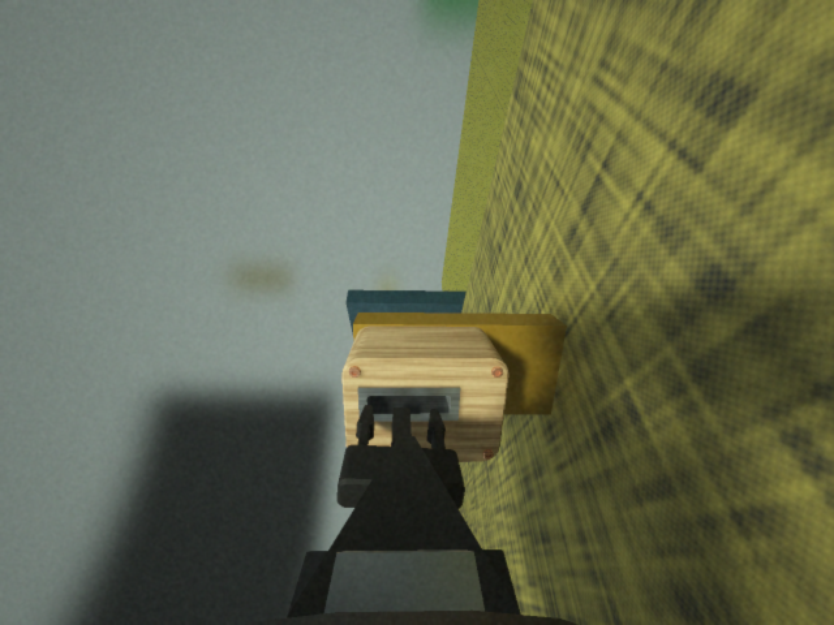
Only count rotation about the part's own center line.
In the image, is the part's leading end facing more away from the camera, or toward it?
away

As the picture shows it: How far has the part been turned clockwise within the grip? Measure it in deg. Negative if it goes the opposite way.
5

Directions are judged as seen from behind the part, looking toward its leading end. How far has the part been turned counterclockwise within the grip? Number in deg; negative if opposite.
-5
